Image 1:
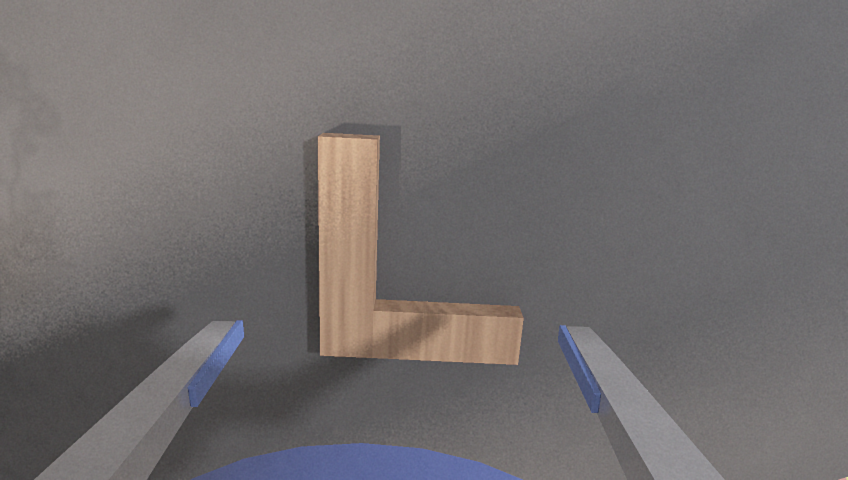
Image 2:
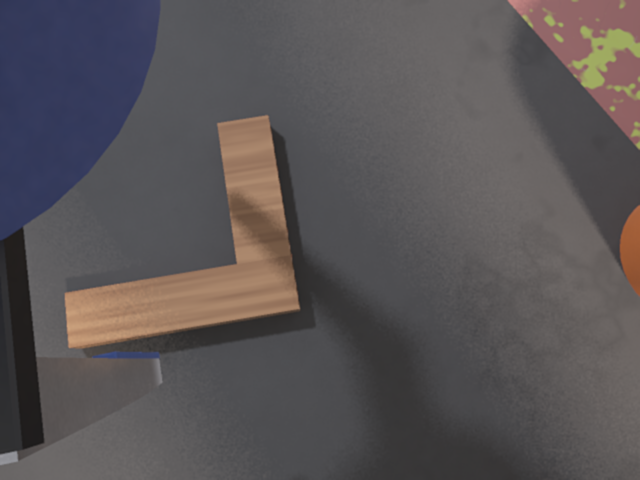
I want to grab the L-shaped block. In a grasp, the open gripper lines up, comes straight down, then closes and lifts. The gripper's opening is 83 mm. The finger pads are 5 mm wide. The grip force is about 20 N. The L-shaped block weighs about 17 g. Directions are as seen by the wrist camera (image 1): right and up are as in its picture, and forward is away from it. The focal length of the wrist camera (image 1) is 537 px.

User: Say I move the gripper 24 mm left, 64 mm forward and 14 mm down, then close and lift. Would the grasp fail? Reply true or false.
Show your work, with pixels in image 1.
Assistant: Open fingertips: (237, 337) and (453, 341)
Their height above the table: 7 mm
Way in: a finger hits the L-shaped block at (457, 350).
Answer: true

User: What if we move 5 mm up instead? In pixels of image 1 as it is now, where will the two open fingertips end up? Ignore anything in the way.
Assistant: (243, 309) and (558, 314)

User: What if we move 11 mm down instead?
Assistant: (243, 369) and (558, 374)

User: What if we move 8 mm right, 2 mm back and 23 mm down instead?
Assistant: (272, 416) and (590, 421)
